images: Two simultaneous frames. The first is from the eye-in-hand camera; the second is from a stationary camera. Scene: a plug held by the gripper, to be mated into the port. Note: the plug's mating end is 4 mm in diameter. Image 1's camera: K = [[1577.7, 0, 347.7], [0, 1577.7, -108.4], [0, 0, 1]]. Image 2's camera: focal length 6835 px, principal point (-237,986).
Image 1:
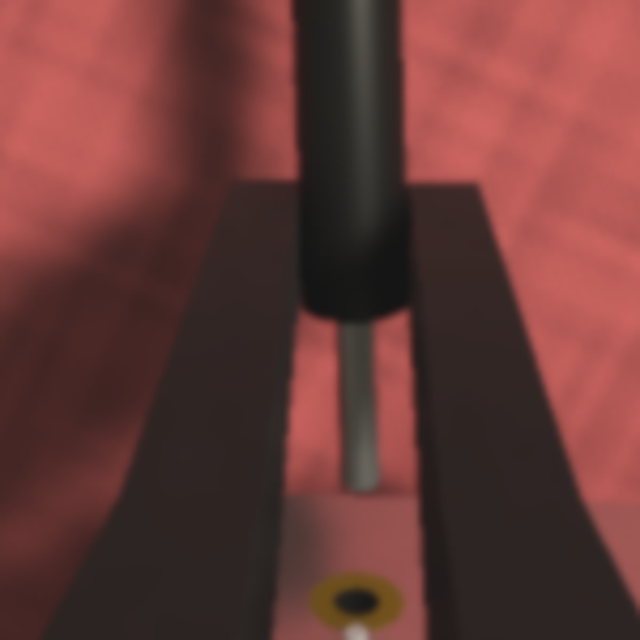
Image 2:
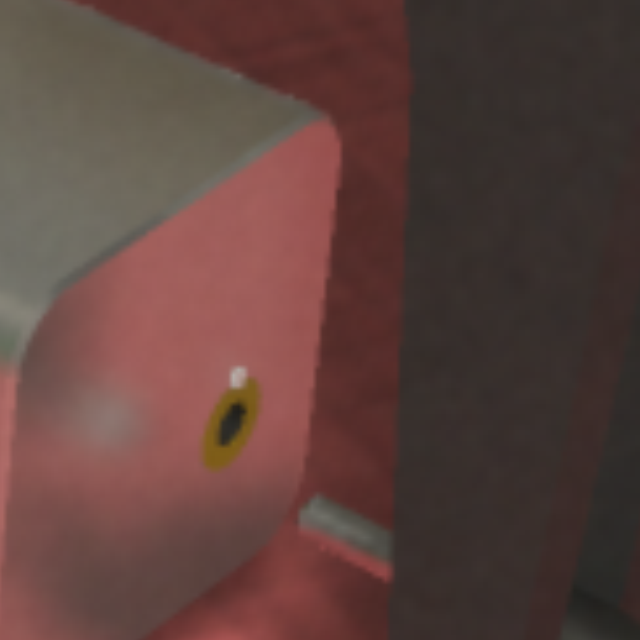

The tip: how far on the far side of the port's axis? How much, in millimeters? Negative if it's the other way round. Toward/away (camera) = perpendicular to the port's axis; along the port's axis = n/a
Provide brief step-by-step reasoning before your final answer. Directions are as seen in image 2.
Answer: Image 2: tip at (306,512), port at (231,424)
Image 1: tip at (360,484), port at (356,601)
Let g be the gap along the axis, d the offset away from image 2's camera, and s the offset downward in image 2
s ≈ 4.2 mm
In image 2 it looks 9.4 mm out along the axis: 0.9 g + 0.44 d = 9.4
In image 1 it looks 0.2 mm across the axis (right is positive): -0.79 d + 0.62 s = 0.2
Solving: g = 9.0 mm, d = 3.0 mm
Final answer: 3.0
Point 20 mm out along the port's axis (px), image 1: (359,406)
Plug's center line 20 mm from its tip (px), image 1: (354,283)
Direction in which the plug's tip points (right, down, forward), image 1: [0.03, 0.99, 0.10]
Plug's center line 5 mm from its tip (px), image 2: (353,536)
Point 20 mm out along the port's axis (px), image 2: (416,511)
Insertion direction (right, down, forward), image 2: [-0.78, -0.42, 0.46]
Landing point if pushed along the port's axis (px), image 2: (224,473)
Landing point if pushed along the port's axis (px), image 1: (359,568)
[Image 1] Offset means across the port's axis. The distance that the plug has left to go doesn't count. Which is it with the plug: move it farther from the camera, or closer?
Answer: Move it closer to the camera, 5.2 mm.
